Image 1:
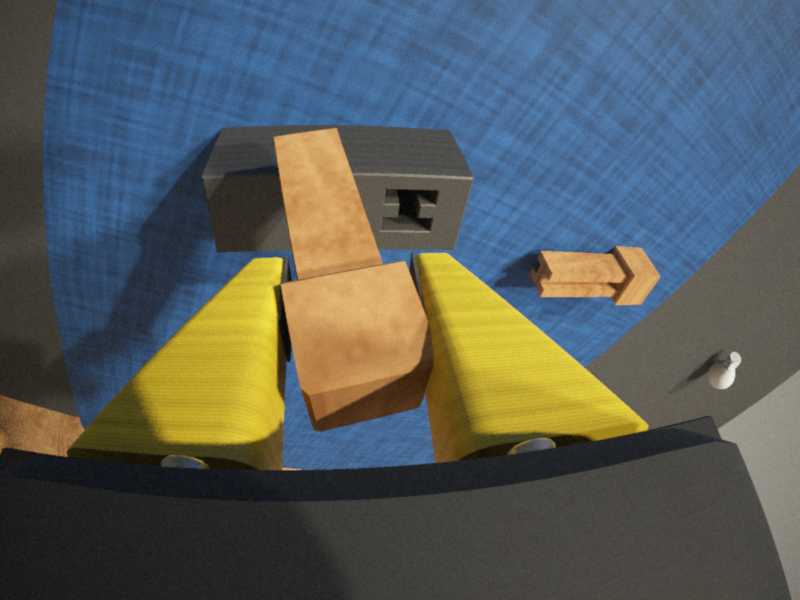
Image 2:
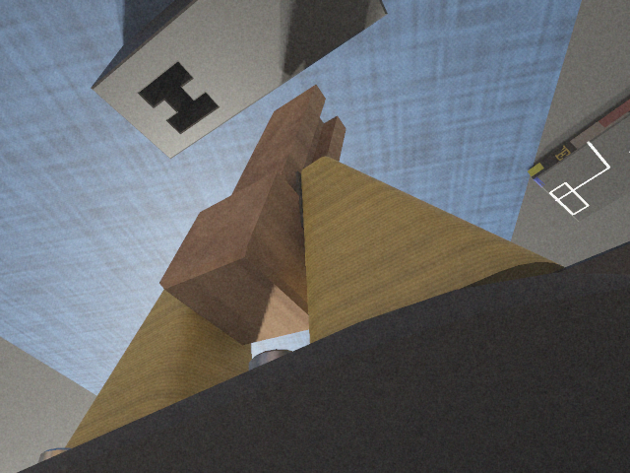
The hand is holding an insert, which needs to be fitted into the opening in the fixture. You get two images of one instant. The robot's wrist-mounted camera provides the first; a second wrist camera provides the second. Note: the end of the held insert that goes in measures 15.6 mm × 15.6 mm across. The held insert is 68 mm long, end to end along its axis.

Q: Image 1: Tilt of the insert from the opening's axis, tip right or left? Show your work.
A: Tip at [306, 155]
50 mm back along its center line: [347, 316]
If it were straight, that would be at [299, 298]
The difference has a component of 40.5 px right
At about 5.46 px/mm, that's 40.5 / 5.46 = 7.4 mm
Its rear end leans asin(7.4 / 50) = 9° that way, so its tip points left
Final answer: left

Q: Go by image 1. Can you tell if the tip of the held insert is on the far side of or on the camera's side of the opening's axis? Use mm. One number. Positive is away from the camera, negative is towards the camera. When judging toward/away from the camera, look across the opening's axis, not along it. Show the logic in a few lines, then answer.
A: Image 1: tip at [306, 155], opening at [408, 211]
Image 2: tip at [310, 118], opening at [179, 99]
Let g be the gap along the axis, d the offset away from image 1's camera, and s the offset to the right in image 1
s ≈ -26.8 mm
In image 1 it looks -21.2 mm out along the axis: 0.62 g + 0.78 d + 0.12 s = -21.2
In image 2 it looks 34.8 mm across the axis (right is positive): -0.96 d - 0.26 s = 34.8
Solving: g = 7.5 mm, d = -29.0 mm
Final answer: -29.0

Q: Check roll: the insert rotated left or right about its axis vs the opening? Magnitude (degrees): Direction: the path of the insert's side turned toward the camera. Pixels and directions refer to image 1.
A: 3° left

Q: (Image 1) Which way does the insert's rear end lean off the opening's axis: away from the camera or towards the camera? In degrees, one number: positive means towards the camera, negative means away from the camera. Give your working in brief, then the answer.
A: If it were straight, the insert would be seen about 29° from end-on
It's seen about 38° from end-on
Its rear end leans 38 - 29 = 9° away from the camera, so its tip points towards the camera
Final answer: -9
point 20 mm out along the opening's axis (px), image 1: [419, 254]
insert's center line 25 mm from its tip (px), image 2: [293, 167]
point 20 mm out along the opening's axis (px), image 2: [164, 136]
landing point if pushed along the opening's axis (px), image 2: [309, 107]
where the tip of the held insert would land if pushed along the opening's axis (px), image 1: [307, 142]
